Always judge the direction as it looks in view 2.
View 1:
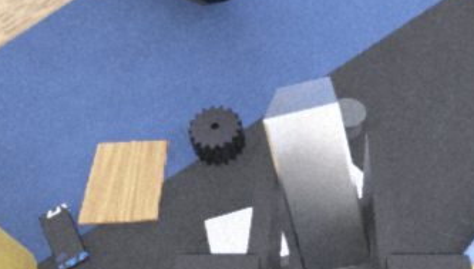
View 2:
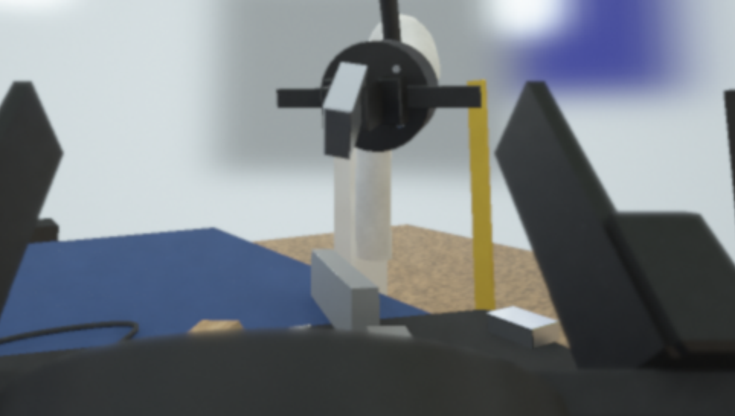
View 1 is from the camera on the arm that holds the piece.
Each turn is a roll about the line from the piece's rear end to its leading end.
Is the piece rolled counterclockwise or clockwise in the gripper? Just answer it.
clockwise

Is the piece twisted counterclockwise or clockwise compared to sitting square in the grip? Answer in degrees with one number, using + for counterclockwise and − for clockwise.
-13

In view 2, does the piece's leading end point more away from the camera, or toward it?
toward
